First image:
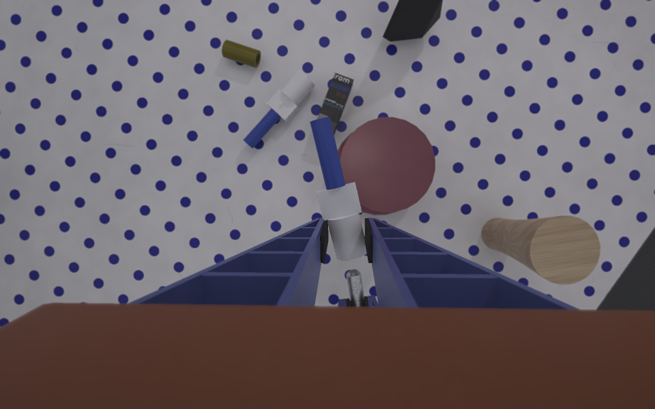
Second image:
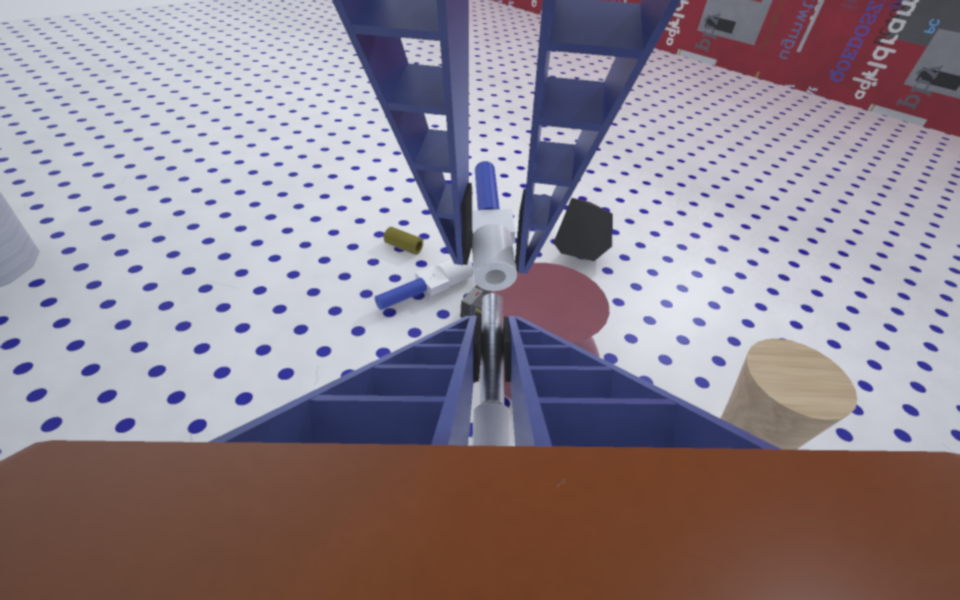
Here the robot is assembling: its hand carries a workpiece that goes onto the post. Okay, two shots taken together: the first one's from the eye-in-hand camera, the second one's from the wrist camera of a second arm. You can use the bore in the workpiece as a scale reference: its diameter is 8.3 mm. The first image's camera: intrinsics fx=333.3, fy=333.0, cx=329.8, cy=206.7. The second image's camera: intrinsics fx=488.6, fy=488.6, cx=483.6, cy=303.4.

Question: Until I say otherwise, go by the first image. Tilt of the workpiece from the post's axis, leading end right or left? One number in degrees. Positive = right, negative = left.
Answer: 4
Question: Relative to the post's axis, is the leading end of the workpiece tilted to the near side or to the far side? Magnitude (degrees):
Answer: near side, 1 degree
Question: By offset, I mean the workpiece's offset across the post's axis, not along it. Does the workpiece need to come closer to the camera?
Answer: No.
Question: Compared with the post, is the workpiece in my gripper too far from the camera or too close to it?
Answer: It's too close to the camera.
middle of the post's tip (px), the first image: [352, 271]
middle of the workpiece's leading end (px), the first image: [352, 254]
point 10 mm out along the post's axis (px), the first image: [350, 253]
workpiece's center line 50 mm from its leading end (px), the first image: [329, 160]
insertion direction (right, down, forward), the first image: [0.16, 0.97, 0.18]
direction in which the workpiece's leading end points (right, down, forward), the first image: [0.23, 0.96, 0.16]
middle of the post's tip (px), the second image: [492, 297]
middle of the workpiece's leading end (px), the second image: [495, 277]
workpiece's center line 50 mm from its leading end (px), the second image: [487, 196]
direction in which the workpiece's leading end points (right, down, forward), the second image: [0.06, 0.77, -0.64]
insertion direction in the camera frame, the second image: [-0.02, 0.78, -0.63]
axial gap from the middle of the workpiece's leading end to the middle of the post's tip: 9 mm
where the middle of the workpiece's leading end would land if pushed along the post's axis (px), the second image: [495, 295]
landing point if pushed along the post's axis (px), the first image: [354, 271]
